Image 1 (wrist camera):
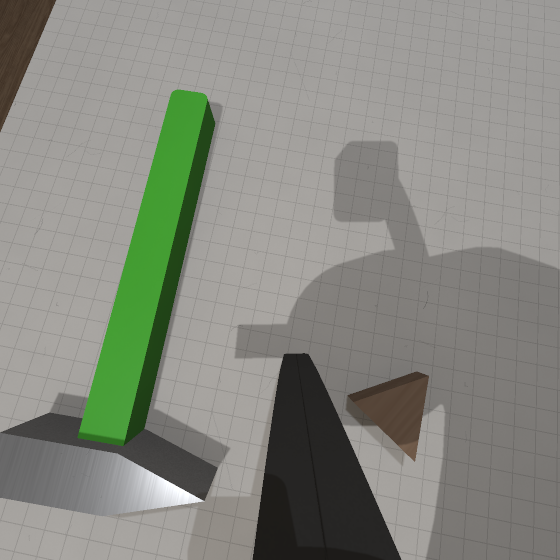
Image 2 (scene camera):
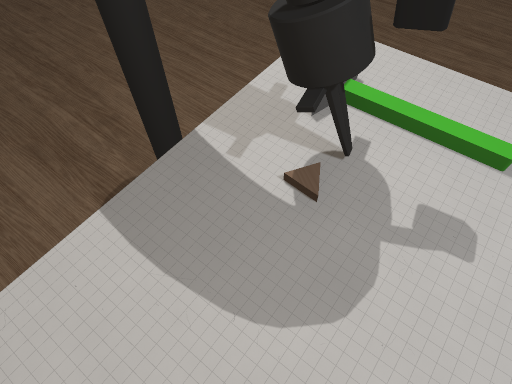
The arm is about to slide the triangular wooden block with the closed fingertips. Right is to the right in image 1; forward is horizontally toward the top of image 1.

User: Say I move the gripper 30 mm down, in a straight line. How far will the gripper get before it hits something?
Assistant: About 7 mm

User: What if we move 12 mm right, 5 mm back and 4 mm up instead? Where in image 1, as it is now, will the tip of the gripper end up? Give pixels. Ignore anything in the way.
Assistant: (318, 366)

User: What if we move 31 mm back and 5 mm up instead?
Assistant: (297, 419)

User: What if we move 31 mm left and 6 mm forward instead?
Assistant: (240, 345)
